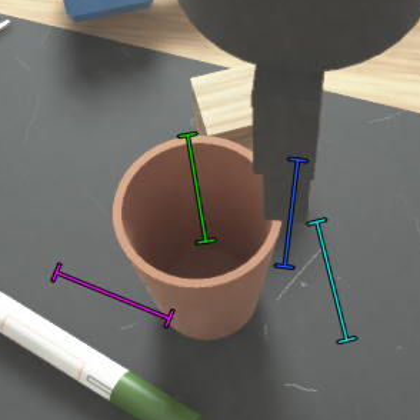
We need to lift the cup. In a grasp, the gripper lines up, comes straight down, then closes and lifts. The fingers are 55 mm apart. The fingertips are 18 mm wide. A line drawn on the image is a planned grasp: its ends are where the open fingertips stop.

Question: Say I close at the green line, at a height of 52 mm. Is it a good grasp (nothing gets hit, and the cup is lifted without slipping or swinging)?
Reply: Yes.
